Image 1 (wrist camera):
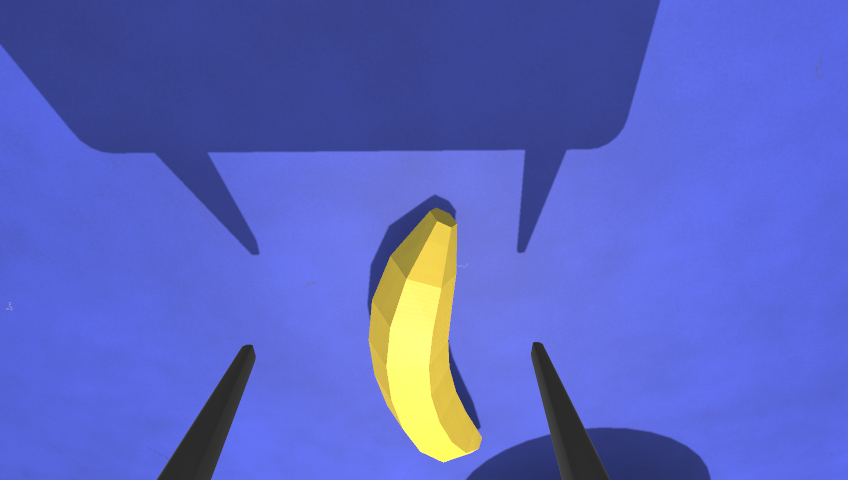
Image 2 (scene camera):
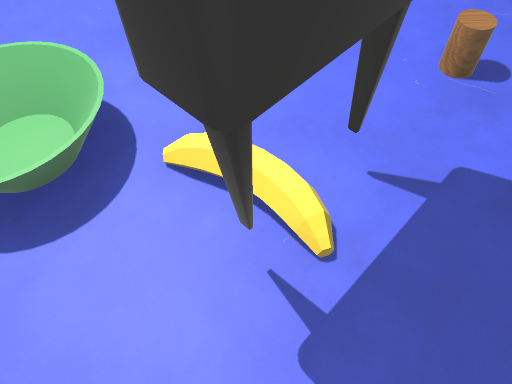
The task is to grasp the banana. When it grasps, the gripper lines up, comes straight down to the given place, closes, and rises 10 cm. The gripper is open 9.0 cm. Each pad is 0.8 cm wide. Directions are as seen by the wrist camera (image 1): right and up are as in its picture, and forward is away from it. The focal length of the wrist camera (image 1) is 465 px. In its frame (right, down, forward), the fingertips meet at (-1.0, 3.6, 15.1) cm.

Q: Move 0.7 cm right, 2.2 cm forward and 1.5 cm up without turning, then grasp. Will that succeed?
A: Yes

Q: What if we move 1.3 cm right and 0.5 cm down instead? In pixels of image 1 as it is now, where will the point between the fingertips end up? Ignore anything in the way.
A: (432, 364)

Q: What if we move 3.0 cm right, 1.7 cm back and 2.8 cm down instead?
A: (492, 461)

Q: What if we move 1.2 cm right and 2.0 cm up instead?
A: (430, 288)

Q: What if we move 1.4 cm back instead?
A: (390, 361)

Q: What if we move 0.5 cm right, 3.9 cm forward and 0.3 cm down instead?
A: (412, 333)

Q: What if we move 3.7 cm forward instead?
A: (399, 328)
